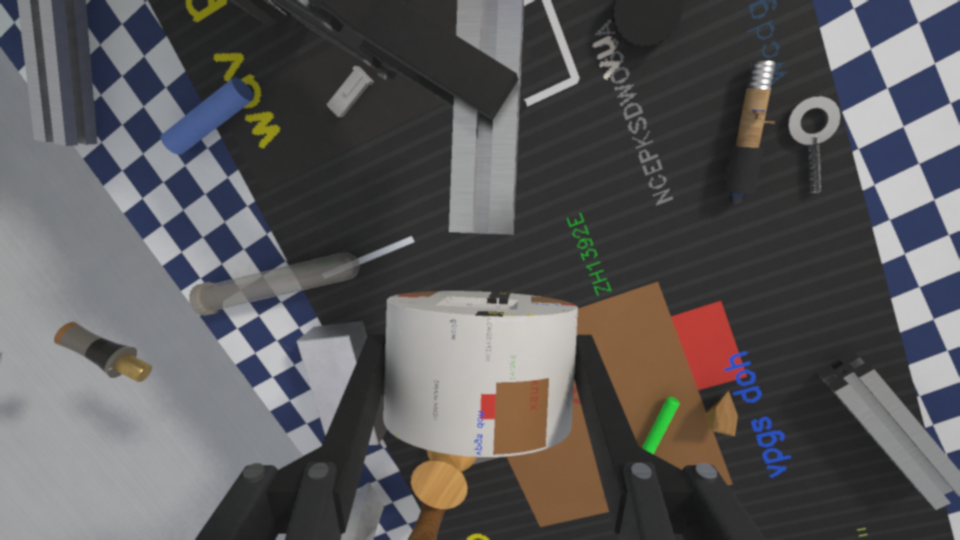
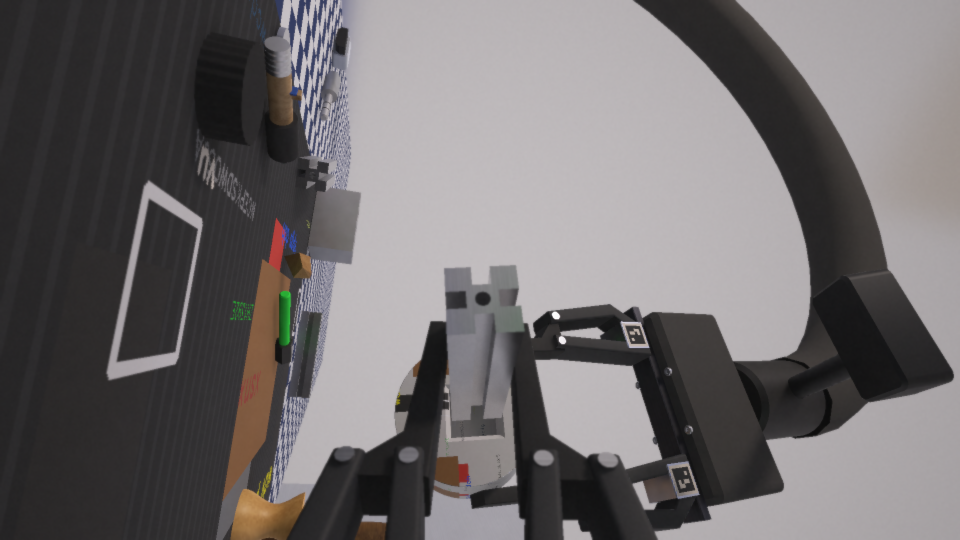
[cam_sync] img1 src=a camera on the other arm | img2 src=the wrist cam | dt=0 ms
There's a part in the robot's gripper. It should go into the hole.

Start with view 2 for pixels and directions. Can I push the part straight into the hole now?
Yes. It's lined up and straight, so slide it straight in.

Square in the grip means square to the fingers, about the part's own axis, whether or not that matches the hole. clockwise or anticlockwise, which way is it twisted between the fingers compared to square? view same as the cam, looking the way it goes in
anticlockwise

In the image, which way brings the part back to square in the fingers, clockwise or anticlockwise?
clockwise
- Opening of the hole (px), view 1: (479, 302)
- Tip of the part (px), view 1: (483, 233)
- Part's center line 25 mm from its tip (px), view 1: (486, 158)
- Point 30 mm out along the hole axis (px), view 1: (483, 213)
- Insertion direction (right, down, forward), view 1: [-0.04, 1.00, 0.06]
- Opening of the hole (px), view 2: (474, 410)
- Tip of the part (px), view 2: (475, 394)
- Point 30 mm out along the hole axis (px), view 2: (475, 390)
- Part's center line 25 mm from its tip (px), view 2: (476, 374)
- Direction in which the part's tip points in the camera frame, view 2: [-0.03, 0.51, 0.86]
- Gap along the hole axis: 23 mm
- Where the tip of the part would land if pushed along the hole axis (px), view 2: (473, 410)
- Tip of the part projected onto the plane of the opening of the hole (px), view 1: (480, 302)
